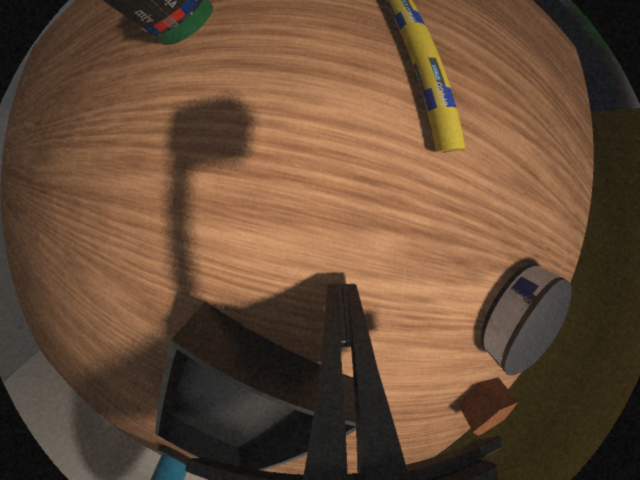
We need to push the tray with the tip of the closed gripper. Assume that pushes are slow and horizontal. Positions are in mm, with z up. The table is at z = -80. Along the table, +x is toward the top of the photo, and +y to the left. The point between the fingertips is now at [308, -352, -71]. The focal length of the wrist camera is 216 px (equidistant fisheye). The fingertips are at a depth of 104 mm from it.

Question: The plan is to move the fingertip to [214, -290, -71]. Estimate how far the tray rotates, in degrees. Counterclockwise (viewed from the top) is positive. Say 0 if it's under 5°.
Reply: 0

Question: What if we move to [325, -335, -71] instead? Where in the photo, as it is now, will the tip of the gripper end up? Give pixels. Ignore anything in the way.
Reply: [305, 255]
